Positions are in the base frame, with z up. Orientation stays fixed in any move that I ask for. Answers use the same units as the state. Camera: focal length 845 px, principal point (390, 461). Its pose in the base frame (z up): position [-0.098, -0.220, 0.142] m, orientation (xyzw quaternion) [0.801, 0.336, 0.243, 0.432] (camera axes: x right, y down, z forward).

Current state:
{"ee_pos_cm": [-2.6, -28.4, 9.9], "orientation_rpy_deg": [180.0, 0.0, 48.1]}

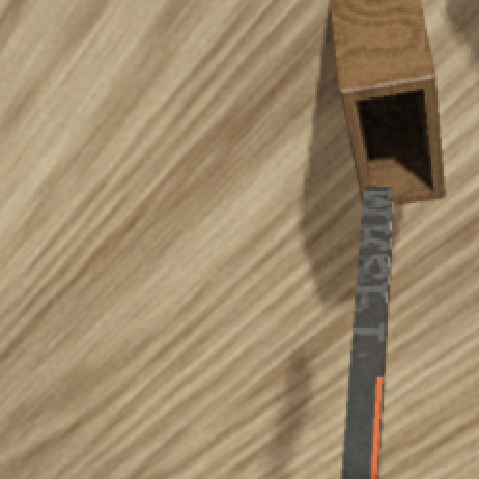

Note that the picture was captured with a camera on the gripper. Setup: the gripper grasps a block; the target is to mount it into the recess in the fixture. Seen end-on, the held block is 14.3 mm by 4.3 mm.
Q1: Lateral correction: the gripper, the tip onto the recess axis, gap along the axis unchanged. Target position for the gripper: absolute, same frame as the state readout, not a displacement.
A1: [-2.2, -28.1, 9.9]
